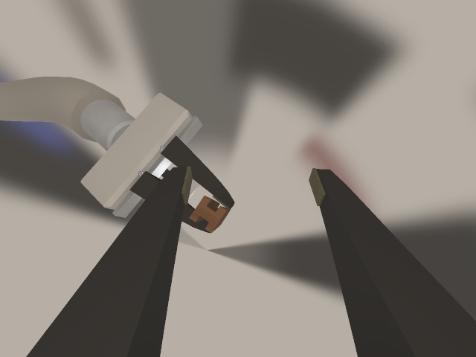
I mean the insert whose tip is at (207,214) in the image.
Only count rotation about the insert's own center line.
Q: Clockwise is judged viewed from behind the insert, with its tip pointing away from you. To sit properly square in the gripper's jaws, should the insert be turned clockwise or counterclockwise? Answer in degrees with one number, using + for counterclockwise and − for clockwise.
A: 5
